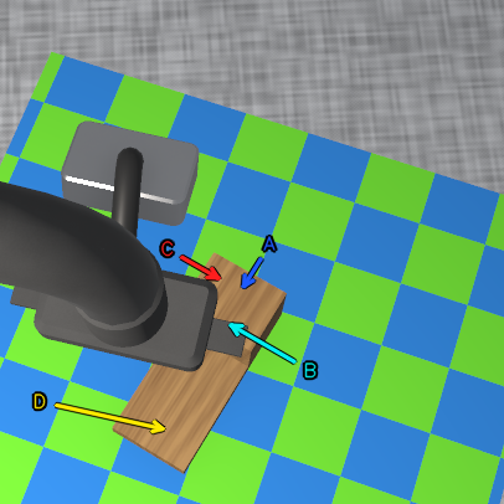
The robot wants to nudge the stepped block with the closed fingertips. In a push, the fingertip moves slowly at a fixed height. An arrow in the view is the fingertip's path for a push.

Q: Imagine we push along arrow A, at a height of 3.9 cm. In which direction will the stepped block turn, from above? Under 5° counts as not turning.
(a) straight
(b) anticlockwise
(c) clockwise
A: a
